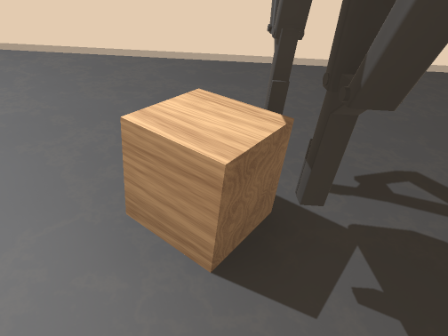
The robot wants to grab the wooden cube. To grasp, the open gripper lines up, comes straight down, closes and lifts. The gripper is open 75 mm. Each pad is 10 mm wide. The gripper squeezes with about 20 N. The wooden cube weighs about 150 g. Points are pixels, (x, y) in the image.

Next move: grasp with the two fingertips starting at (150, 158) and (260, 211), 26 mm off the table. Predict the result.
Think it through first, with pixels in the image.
Way in: clear.
The fingers overlap it by 37 mm from their tips.
Width at the pads: 63 mm
Once gripped, the pads press on it head-on.
Weight: about 150 g
Center of mass: (203, 169), 5 mm horizontally from the middle of where it's gripped
The pads can hold that.
Answer: It's held firmly, and lifts cleanly.
